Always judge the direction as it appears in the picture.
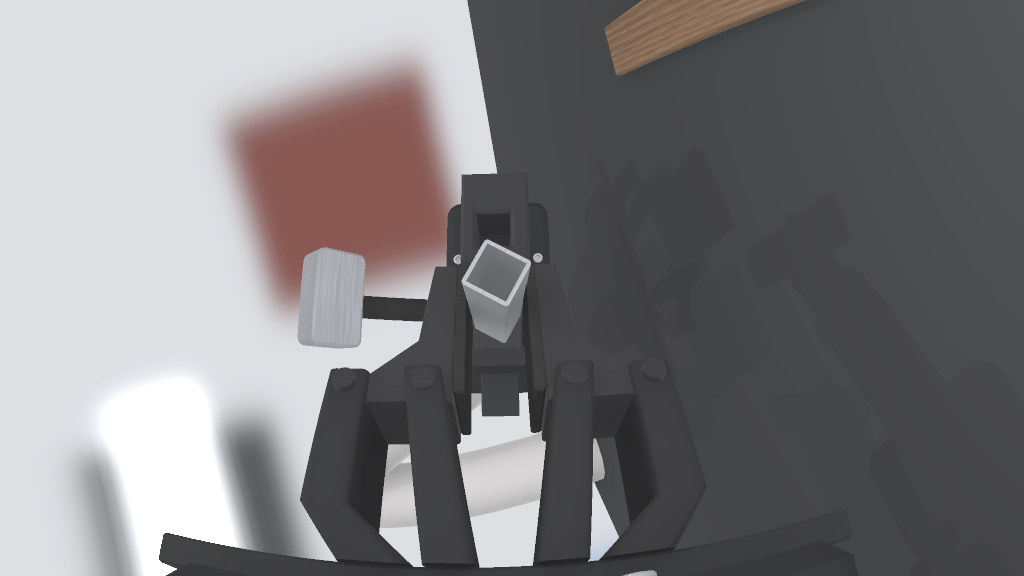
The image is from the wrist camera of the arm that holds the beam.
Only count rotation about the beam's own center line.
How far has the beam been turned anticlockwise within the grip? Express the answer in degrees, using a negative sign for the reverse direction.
-30
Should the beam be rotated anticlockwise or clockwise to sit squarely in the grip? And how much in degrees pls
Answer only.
30° anticlockwise
